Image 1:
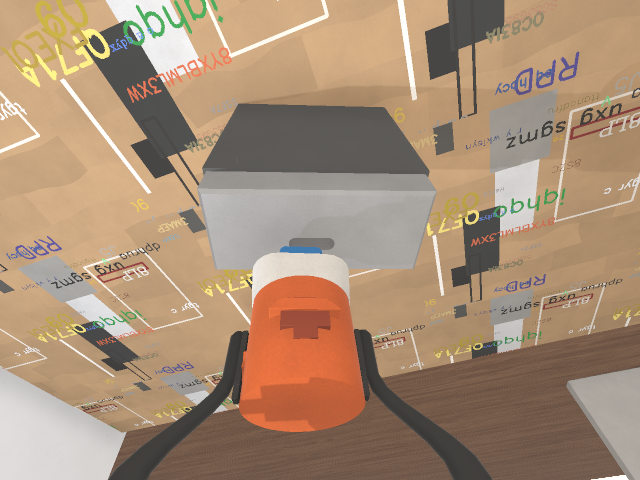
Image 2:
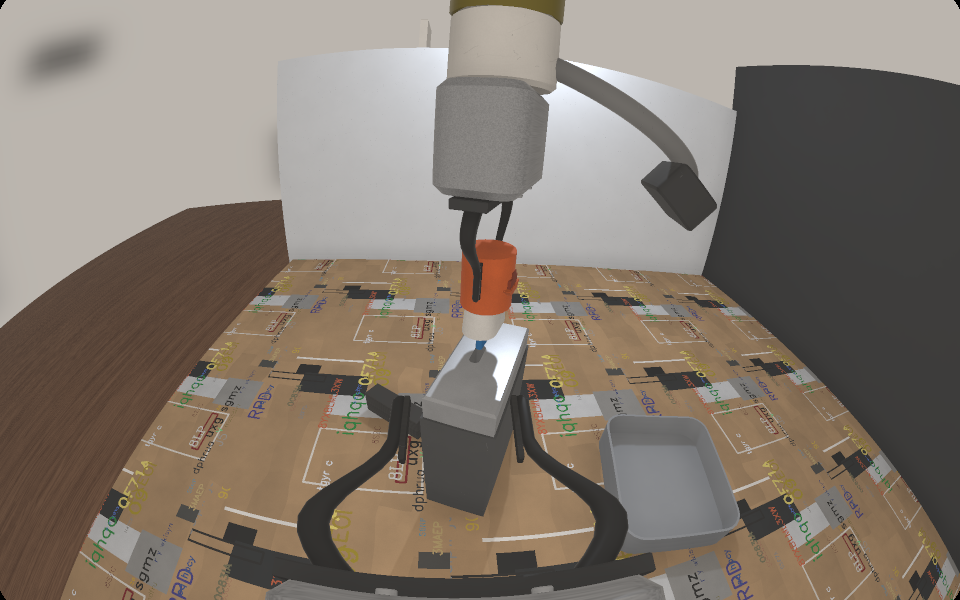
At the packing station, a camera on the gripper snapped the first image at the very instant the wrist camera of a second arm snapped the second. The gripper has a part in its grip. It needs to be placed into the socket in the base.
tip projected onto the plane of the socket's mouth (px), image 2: (481, 350)
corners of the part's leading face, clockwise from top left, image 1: (281, 246), (320, 247), (320, 254), (281, 253)
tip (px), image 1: (300, 250)
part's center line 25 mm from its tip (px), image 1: (301, 286)
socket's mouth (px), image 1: (311, 244)
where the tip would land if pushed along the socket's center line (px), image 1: (300, 241)
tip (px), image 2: (482, 342)
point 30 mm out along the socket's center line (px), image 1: (313, 285)
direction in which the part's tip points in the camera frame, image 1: [-0.06, -0.62, 0.79]
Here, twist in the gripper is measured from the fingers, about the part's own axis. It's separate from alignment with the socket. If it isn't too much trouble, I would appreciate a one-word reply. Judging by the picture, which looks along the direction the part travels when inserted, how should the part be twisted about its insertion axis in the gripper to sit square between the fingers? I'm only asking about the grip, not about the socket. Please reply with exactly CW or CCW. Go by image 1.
CCW
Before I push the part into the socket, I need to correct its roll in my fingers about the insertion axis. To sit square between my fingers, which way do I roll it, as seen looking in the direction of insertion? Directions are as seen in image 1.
Counterclockwise
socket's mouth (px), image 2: (477, 353)
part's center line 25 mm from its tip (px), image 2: (484, 315)
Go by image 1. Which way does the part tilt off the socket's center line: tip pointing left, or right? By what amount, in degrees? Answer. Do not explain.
1 degree left
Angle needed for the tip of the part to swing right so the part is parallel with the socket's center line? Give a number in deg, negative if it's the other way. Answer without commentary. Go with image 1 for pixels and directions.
1
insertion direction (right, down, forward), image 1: [-0.04, -0.62, 0.79]
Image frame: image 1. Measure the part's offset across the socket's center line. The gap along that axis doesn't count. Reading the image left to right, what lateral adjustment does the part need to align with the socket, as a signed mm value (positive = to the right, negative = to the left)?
+5.6 mm
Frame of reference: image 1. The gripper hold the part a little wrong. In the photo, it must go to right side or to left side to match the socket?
Right side
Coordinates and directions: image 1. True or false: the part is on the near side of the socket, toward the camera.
True
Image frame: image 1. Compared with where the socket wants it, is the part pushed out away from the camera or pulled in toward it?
Pulled in
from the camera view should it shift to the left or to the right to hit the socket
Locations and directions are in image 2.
to the left
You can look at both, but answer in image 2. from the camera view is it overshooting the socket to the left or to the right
to the right
